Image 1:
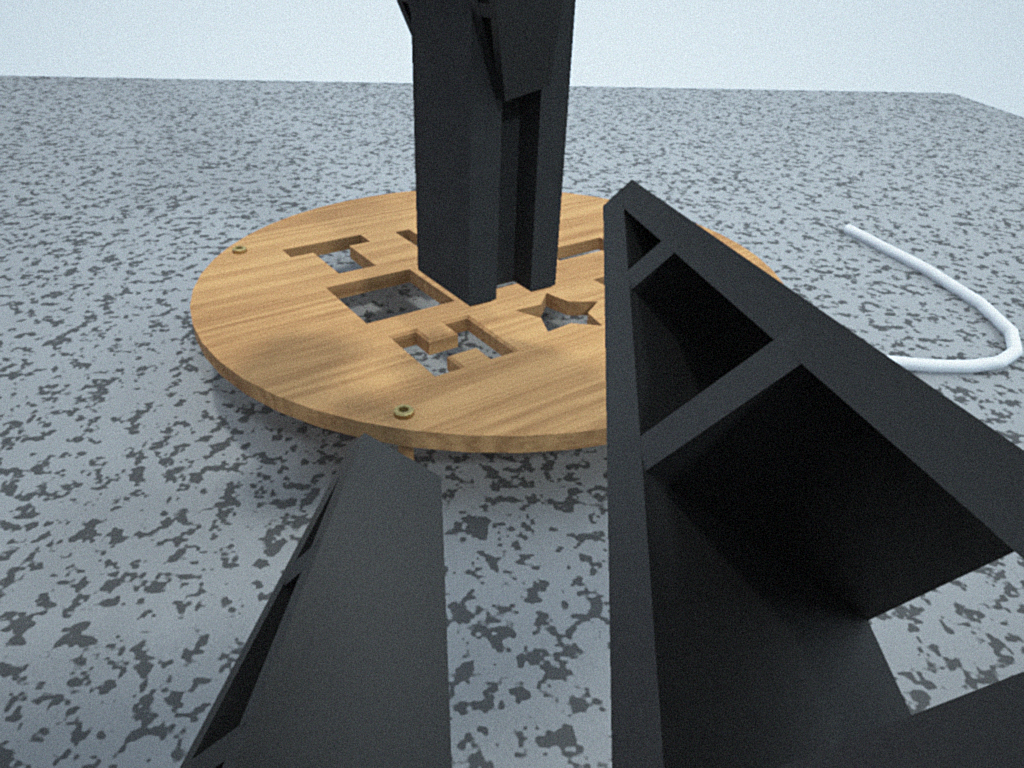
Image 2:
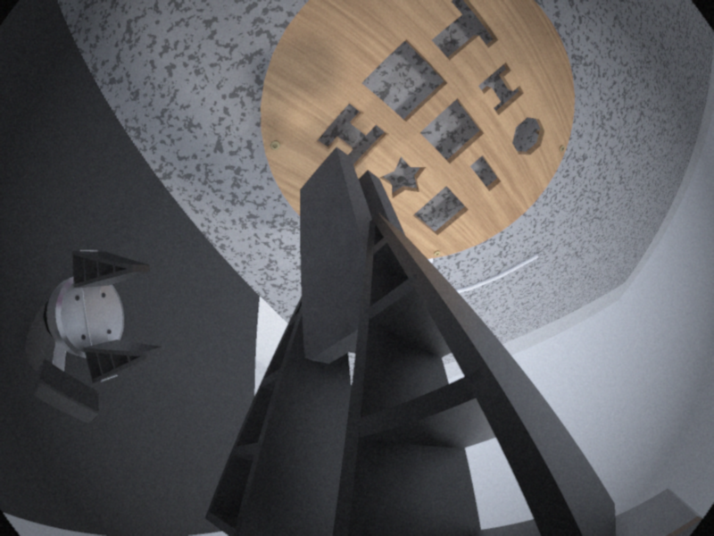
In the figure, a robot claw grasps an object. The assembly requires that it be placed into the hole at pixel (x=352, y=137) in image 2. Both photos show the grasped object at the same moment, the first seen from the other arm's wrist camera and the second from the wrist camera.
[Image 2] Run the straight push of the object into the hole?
No. Move the object 14.7 mm right and 12.4 mm towards the camera. Then guide it straight in.
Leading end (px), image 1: (485, 280)
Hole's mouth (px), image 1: (452, 343)
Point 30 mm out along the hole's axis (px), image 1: (451, 266)
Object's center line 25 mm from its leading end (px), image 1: (487, 205)
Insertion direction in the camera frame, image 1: [-0.03, 0.86, 0.52]
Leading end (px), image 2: (339, 182)
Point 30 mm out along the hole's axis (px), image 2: (359, 155)
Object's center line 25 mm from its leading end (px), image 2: (345, 207)
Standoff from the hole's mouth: 31.6 mm
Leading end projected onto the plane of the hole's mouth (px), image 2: (335, 159)
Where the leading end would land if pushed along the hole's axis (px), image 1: (484, 364)
